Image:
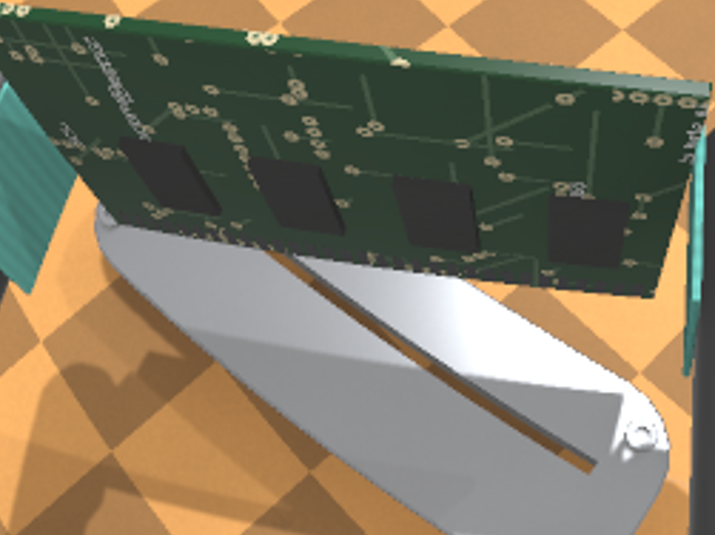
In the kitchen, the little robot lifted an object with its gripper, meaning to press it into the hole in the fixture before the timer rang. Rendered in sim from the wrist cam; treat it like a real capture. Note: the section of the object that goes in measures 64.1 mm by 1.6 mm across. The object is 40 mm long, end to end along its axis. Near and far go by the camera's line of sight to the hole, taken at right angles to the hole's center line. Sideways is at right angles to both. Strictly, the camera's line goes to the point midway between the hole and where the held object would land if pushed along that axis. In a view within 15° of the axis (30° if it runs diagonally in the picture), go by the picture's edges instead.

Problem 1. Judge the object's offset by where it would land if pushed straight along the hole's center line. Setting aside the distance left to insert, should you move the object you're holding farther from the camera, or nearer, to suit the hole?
Nearer
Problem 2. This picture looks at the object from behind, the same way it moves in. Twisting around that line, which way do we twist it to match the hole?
Clockwise.
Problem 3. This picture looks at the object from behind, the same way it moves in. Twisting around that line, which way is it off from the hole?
Counterclockwise.
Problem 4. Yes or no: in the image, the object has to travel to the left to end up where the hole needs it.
Yes
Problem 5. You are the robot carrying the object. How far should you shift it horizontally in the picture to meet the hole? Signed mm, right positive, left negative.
-2.2 mm
